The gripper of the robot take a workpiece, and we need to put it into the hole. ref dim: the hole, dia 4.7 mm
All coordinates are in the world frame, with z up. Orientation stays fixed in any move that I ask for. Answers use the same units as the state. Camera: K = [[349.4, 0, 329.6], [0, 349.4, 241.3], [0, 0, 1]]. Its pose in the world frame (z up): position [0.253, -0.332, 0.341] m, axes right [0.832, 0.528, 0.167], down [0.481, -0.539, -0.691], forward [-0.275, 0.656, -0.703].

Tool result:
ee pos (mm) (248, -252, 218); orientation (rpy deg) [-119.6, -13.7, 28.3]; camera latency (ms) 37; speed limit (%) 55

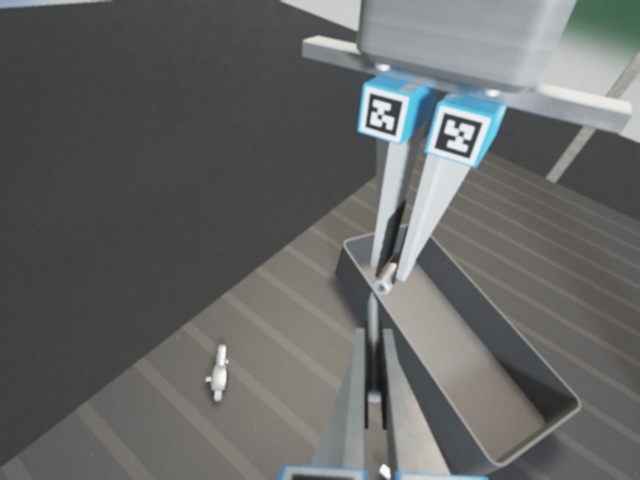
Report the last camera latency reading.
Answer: 37 ms
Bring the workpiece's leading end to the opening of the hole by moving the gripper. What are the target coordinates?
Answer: (249, -243, 212)
